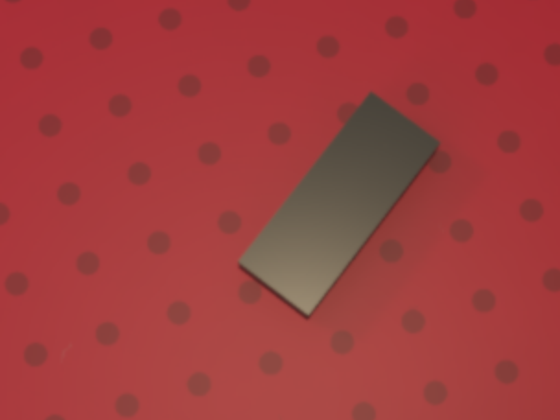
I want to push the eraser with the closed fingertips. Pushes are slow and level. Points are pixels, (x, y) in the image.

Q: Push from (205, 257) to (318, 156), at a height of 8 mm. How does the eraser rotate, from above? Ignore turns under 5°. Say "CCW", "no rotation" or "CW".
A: no rotation
